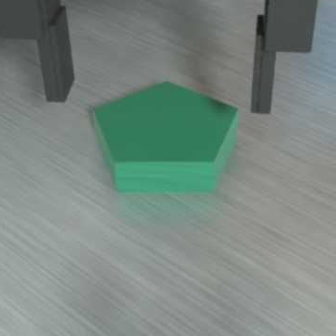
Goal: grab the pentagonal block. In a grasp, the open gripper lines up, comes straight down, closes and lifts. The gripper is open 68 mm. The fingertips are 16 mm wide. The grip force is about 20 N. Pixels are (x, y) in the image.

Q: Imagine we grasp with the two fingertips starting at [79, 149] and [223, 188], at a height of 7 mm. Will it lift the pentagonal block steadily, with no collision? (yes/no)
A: yes
